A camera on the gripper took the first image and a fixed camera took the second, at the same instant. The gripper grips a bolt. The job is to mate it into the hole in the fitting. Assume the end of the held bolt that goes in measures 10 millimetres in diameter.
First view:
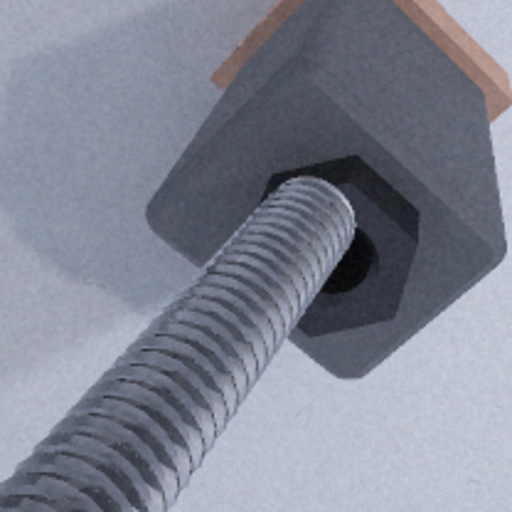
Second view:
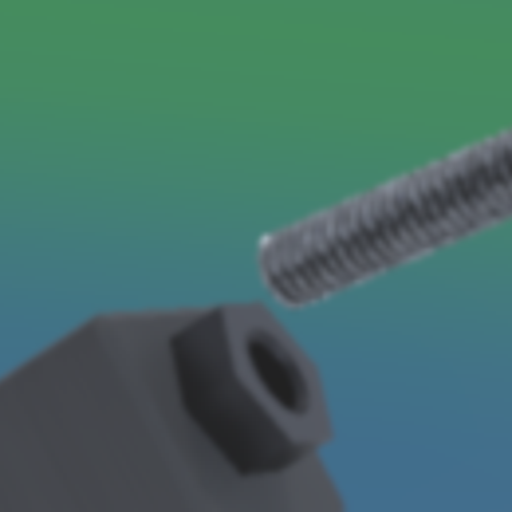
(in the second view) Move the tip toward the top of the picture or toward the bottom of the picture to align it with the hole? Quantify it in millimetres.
10.0 mm down

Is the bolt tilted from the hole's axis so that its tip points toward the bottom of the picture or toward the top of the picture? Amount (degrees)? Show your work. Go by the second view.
Tip at (282, 272)
30 mm back along its center line: (473, 189)
If it were straight, that would be at (474, 146)
The difference has a component of 36.3 px toward the bottom of the picture
At about 8.35 px/mm, that's 36.3 / 8.35 = 4.3 mm
Its back end leans asin(4.3 / 30) = 8° that way, so its tip points toward the top of the picture
So: 8 degrees up

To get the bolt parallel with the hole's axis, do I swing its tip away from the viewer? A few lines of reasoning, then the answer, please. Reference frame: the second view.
If it were straight, the bolt would be seen about 67° from end-on
It's seen about 56° from end-on
Its back end leans 67 - 56 = 11° toward the viewer, so its tip points away from the viewer
So: no

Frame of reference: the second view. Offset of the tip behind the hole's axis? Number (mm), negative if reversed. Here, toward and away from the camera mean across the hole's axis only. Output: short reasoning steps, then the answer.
The second view: tip at (282, 272), hole at (277, 371)
The first view: tip at (313, 216), hole at (329, 263)
Let g be the gap along the axis, d the offset away from the second view's camera, and s the offset downward in the second view
s ≈ -10.0 mm
In the second view it looks 7.0 mm out along the axis: 0.91 g + 0.41 d = 7.0
In the first view it looks -2.7 mm across the axis (right is positive): 0.95 d - 0.33 s = -2.7
Solving: g = 10.5 mm, d = -6.3 mm
So: -6.3
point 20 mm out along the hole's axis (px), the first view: (307, 360)
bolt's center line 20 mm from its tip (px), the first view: (230, 320)
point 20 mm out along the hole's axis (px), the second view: (402, 291)
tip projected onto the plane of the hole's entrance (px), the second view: (216, 315)
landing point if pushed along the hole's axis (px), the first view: (325, 175)
